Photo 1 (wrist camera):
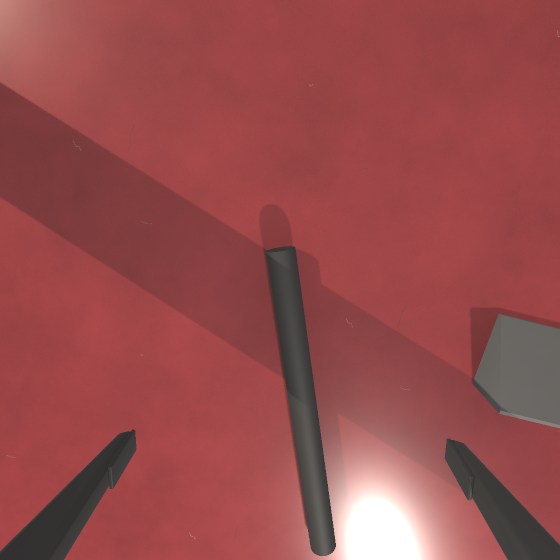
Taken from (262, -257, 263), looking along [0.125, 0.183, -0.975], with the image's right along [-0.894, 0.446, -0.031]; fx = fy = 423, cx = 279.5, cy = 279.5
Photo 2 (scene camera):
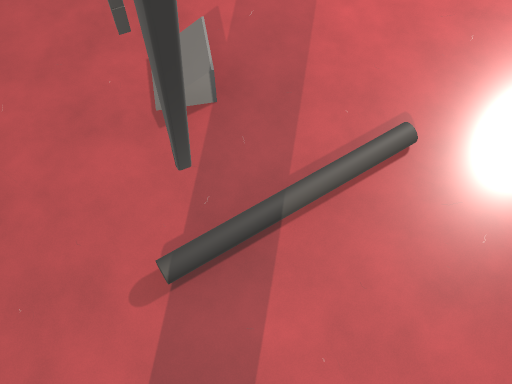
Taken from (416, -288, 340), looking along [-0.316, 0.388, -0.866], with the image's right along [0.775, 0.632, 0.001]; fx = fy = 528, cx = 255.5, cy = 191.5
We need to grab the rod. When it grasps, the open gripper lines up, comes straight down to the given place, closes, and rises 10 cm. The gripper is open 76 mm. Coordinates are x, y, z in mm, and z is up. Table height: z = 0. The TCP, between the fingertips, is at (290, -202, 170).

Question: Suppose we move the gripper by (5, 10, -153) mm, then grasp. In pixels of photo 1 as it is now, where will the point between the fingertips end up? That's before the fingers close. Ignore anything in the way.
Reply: (291, 308)

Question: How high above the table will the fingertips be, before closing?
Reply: 17 mm

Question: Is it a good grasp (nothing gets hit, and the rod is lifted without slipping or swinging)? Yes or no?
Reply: No
